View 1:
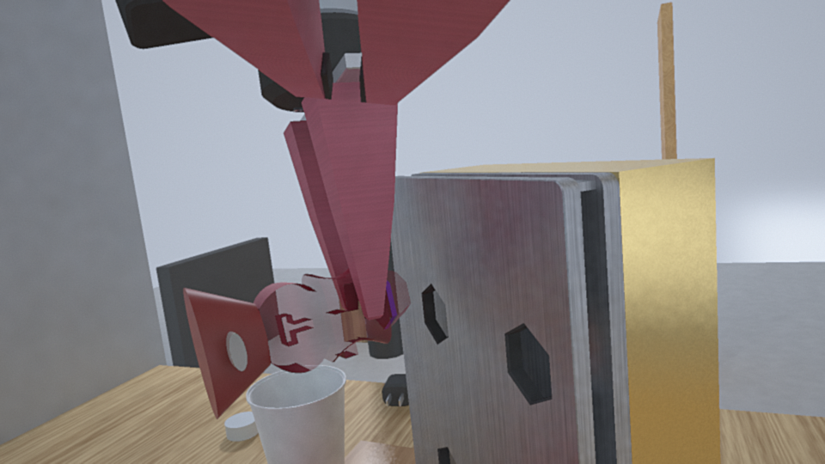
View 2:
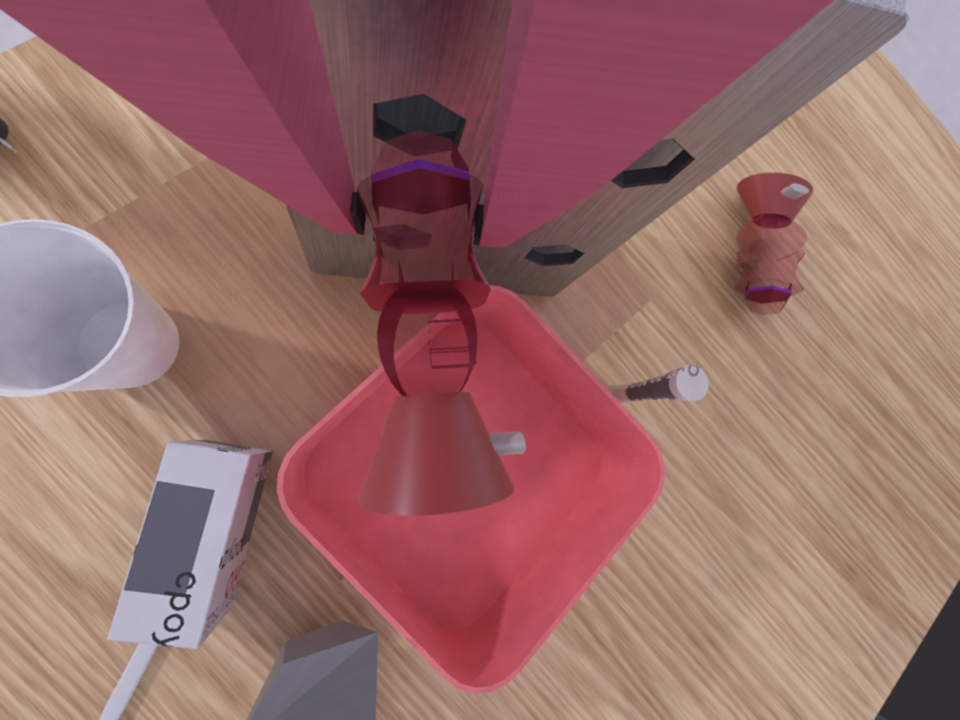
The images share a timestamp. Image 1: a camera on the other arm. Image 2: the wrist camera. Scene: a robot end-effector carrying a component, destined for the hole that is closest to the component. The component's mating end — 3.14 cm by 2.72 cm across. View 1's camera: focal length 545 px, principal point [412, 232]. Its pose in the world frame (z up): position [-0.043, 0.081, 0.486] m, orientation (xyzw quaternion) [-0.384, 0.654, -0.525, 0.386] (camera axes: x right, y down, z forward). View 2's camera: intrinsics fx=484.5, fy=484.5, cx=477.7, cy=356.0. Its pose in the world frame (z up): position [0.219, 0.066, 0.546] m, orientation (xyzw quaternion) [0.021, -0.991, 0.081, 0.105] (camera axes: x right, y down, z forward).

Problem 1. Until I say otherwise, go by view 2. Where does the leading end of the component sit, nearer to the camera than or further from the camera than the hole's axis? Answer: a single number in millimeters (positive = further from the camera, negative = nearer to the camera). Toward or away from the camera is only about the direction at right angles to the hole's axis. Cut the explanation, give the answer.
-16
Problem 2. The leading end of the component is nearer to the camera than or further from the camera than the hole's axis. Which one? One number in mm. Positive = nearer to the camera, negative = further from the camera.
16
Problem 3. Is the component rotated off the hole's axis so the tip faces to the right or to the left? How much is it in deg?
left, 6°
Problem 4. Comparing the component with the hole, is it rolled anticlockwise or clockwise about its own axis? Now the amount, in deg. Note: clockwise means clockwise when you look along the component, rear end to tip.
anticlockwise, 8°
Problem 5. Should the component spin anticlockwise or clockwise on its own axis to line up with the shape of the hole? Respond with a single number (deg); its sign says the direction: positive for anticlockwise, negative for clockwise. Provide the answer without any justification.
-8
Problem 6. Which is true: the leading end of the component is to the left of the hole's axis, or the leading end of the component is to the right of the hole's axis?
right
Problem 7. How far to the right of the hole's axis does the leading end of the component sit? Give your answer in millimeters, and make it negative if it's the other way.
1
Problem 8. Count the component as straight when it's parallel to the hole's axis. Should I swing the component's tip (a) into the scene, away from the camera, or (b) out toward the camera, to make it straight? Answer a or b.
a
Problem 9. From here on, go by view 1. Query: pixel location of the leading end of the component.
[400, 292]
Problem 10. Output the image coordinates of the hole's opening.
[434, 314]
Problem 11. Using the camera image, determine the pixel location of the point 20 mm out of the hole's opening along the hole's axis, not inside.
[399, 322]
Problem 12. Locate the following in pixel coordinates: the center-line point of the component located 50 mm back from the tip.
[308, 320]
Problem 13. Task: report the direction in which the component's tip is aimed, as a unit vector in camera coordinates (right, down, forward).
[0.86, -0.21, 0.47]
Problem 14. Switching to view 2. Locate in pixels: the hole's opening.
[418, 128]
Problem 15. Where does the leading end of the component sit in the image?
[419, 150]
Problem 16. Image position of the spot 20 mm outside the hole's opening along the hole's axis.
[414, 183]
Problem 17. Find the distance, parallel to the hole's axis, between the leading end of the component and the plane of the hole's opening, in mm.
18 mm
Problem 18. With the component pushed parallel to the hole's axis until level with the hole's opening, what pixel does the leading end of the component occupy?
[423, 96]
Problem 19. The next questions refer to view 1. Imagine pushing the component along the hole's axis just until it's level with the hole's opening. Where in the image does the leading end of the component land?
[431, 285]
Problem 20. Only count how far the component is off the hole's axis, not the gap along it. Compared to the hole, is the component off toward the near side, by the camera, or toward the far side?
Toward the near side, 5 mm.
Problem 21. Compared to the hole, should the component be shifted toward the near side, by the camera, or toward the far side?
Toward the far side, 5 mm.
